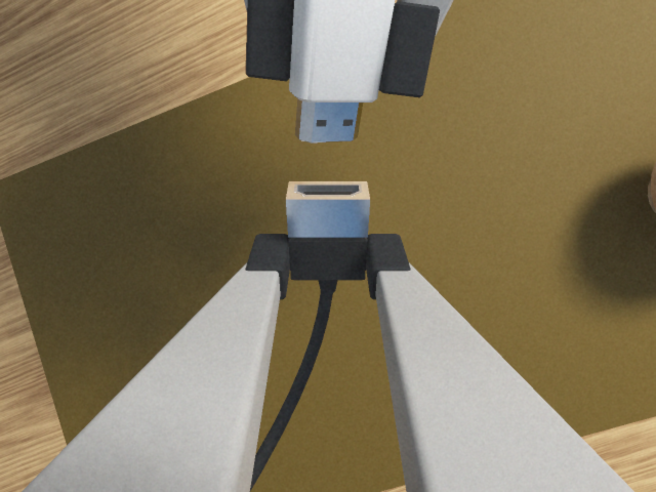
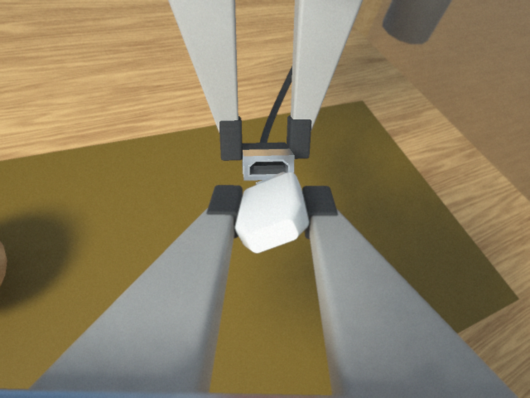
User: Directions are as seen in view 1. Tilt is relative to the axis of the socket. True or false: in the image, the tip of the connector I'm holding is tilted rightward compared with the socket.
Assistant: False
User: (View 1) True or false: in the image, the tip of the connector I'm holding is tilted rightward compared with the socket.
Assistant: False
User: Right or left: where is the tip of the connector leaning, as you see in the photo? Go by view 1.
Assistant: left
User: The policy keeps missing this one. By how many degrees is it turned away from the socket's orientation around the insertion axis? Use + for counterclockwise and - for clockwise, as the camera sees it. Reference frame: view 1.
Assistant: 23.3°
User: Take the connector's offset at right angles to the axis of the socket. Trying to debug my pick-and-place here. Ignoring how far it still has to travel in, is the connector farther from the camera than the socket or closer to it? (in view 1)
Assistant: Farther
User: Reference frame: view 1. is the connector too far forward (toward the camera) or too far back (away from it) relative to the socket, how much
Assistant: too far back, 1.9 mm
